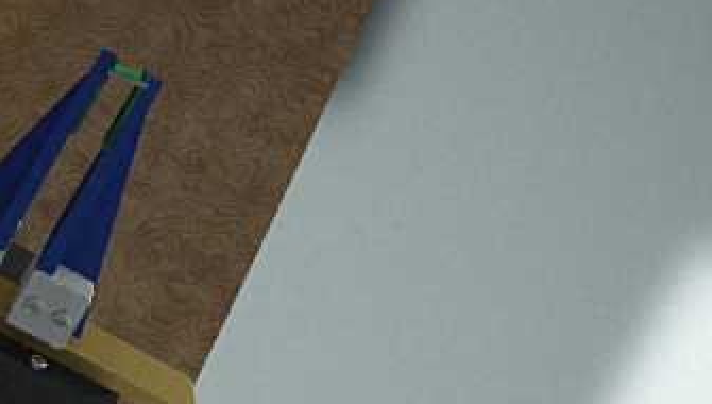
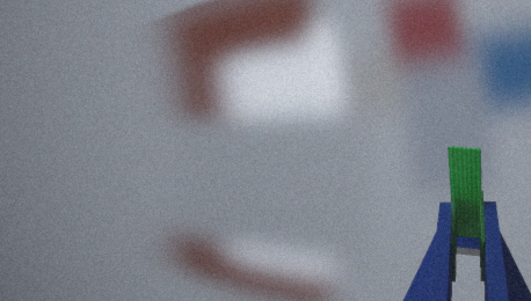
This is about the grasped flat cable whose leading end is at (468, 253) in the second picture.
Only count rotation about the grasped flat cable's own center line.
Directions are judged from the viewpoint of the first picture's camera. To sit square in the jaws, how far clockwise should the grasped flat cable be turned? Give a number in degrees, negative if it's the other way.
10
